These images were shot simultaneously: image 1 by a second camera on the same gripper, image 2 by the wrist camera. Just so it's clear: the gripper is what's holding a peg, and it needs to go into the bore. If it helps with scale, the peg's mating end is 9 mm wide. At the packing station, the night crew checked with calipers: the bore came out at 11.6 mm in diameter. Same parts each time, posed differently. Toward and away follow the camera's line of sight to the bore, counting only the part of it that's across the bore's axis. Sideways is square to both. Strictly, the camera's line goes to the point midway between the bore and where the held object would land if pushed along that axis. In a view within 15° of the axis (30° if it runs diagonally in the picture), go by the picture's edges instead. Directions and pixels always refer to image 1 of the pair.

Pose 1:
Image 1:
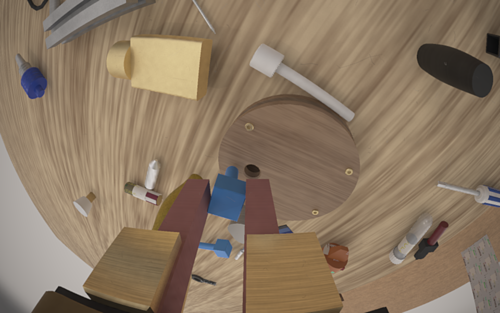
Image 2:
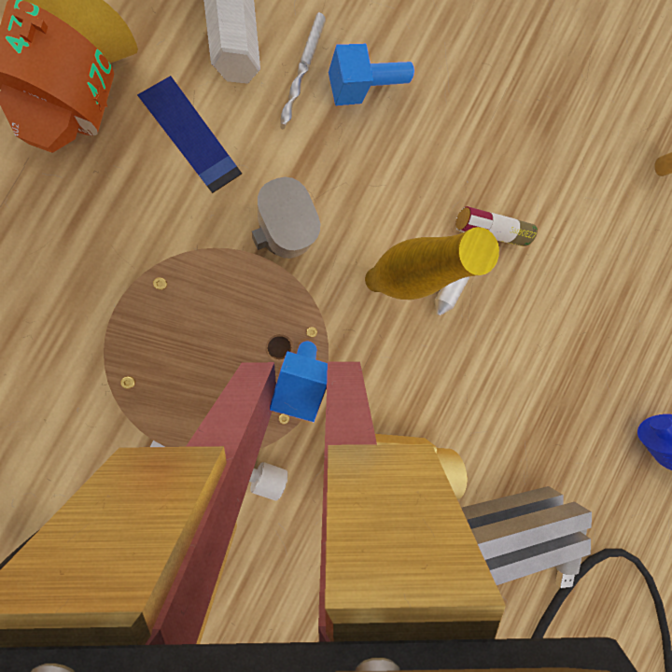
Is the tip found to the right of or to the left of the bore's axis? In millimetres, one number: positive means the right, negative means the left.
-12.6

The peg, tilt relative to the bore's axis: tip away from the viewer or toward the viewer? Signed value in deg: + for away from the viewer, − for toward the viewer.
20

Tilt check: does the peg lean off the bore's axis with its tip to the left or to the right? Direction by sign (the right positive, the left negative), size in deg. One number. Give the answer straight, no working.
-7

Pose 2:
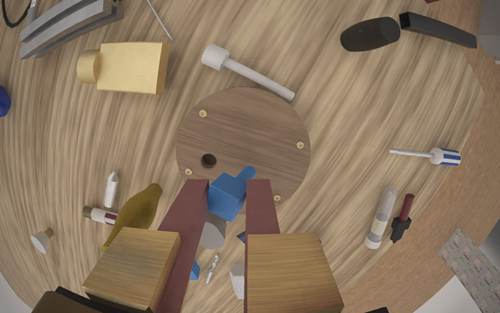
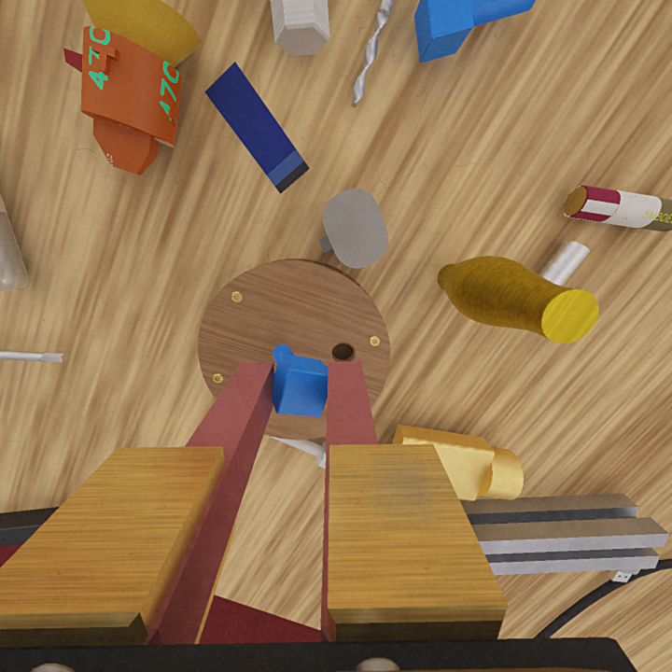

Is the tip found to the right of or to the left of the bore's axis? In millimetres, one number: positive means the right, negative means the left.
30.2

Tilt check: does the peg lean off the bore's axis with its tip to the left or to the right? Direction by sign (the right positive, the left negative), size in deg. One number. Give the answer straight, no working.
20

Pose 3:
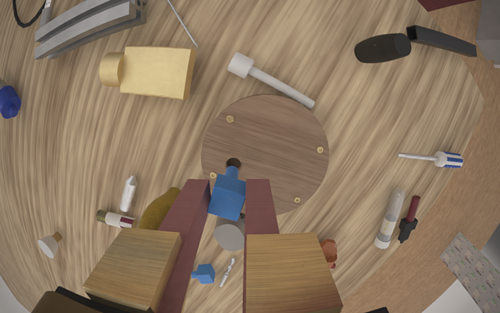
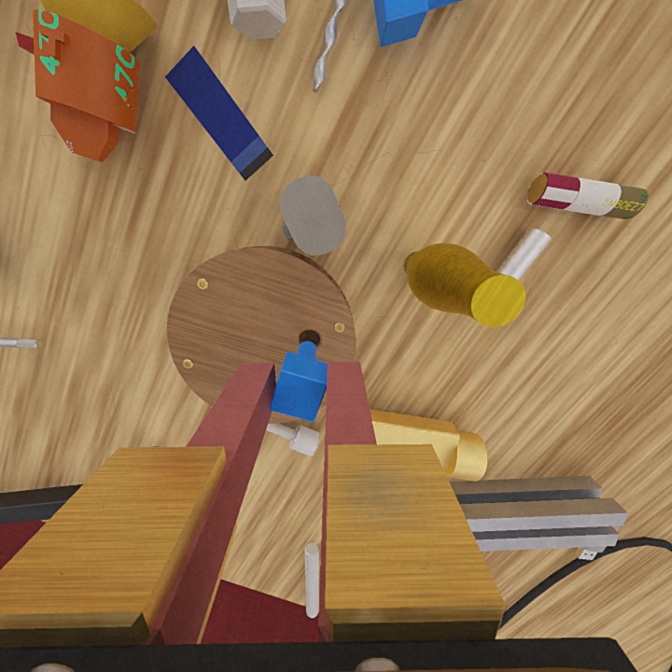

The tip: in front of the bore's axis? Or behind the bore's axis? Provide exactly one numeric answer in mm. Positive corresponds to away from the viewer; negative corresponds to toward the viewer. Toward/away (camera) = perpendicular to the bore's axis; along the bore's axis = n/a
0.0

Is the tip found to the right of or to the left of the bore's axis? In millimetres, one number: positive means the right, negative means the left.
0.0

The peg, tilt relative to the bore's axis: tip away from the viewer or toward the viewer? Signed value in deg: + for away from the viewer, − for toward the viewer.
0

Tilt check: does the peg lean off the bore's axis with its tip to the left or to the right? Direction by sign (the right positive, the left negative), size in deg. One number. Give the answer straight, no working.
0

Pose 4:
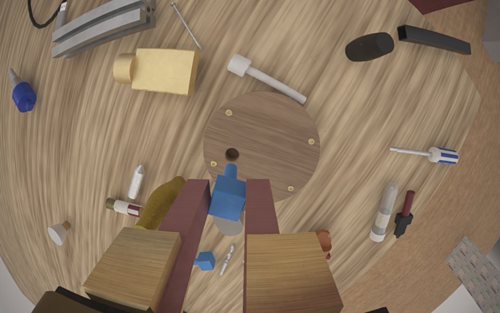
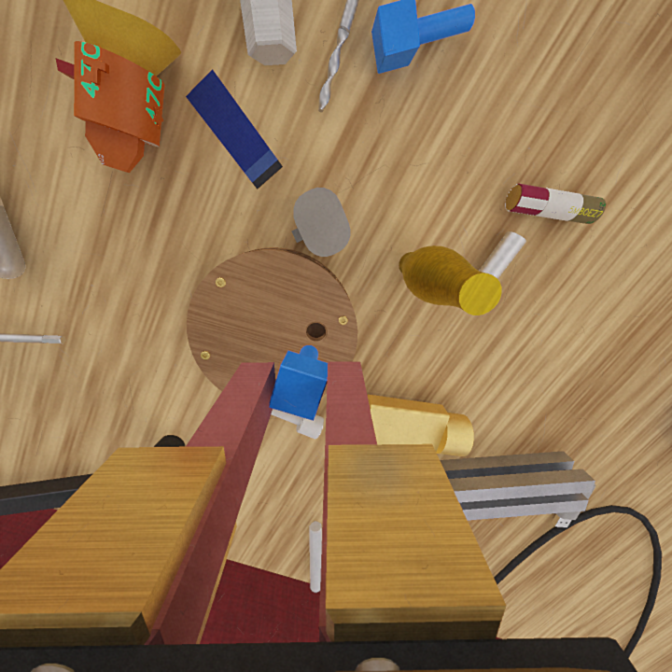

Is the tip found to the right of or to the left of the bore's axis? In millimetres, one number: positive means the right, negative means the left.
2.9

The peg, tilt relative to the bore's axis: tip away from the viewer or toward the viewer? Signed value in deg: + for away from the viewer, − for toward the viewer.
-3

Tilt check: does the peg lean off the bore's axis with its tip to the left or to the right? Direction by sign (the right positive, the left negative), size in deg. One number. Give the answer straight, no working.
-5

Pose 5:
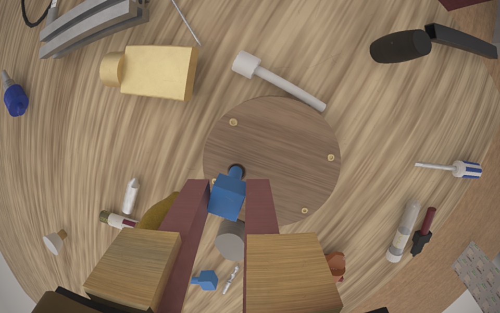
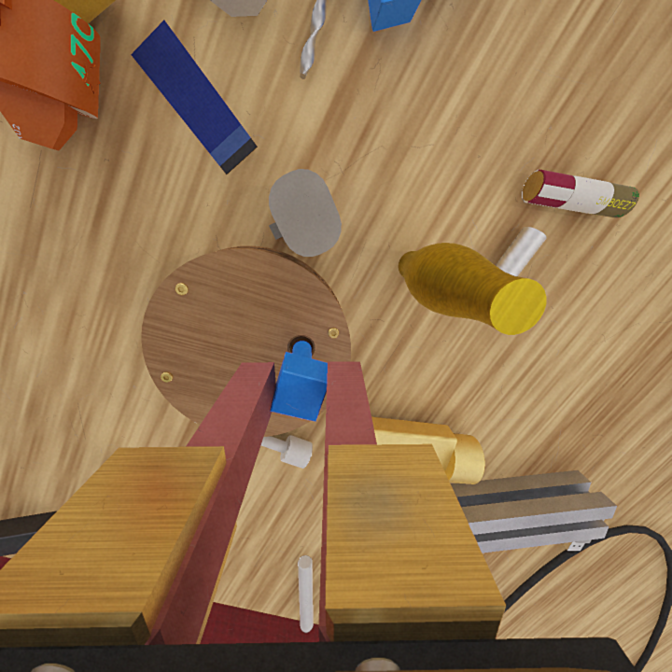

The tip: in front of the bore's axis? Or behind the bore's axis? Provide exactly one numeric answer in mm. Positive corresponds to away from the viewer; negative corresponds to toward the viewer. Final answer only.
-0.2

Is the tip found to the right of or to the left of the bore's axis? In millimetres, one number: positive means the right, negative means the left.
-0.5

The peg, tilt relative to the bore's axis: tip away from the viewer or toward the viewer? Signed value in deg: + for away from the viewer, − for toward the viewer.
0

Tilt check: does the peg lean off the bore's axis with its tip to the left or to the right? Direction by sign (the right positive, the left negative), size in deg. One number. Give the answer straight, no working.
0

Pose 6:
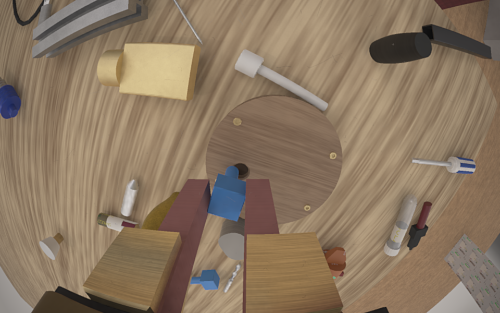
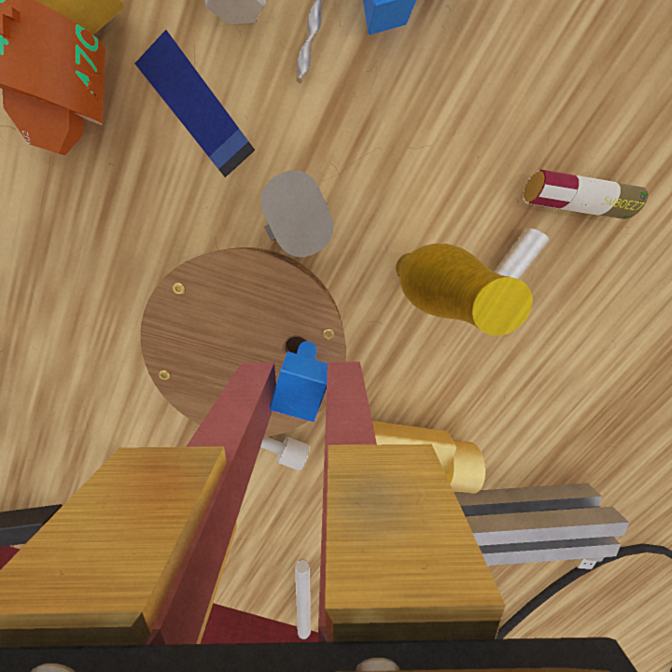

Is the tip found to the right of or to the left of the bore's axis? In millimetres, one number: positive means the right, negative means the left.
-5.6

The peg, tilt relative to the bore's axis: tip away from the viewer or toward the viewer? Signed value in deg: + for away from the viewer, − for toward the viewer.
1

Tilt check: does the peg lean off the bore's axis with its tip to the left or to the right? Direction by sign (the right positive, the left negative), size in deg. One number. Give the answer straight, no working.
-1
